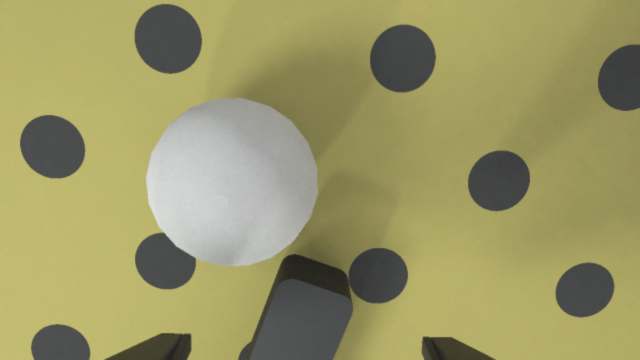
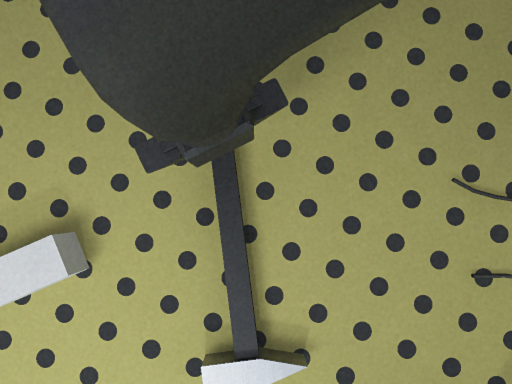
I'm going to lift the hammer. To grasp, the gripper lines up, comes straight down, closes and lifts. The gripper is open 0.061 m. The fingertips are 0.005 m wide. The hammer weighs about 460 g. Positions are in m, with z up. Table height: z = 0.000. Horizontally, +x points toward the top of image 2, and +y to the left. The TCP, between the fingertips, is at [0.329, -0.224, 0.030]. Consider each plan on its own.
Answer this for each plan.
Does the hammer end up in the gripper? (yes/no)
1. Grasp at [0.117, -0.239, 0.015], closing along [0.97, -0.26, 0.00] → no
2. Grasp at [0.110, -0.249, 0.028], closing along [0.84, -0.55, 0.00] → no
